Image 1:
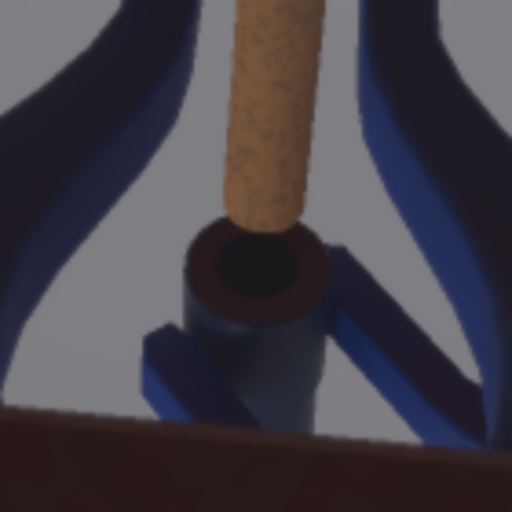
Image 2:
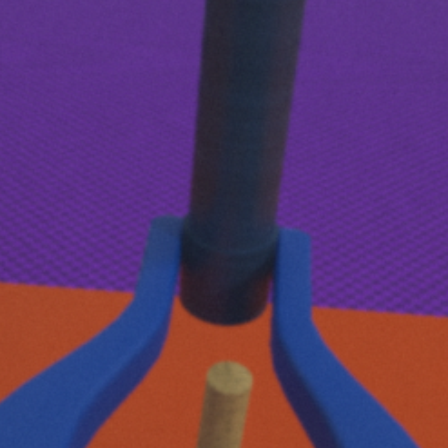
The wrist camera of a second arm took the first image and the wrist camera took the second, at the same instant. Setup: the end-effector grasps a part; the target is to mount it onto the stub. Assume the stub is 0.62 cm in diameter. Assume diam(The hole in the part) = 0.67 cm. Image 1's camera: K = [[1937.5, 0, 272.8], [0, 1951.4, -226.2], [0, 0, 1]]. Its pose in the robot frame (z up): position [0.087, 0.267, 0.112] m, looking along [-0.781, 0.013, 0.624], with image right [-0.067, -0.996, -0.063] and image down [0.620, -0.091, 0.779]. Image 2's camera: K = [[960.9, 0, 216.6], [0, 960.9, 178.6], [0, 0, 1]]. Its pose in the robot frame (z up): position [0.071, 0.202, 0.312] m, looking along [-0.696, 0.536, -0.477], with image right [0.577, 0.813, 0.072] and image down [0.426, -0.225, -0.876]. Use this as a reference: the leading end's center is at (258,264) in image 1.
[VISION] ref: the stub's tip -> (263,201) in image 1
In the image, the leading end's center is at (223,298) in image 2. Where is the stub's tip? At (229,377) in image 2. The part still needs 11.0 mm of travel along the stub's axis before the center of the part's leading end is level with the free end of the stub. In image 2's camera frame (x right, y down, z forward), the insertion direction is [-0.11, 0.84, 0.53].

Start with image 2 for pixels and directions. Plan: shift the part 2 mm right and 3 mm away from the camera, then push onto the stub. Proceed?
Not yet. That move goes the wrong way. Move the part 2 mm right and 3 mm toward the camera. Then push it straight on.
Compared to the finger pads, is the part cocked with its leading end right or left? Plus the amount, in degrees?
0°
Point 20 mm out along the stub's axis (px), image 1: (248,377)
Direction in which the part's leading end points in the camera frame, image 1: [0.04, -0.81, -0.58]
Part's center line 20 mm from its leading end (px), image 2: (237,168)
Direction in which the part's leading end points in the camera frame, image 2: [-0.08, 0.84, 0.53]
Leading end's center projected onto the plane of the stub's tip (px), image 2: (213,360)
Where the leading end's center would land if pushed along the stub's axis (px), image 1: (266,165)
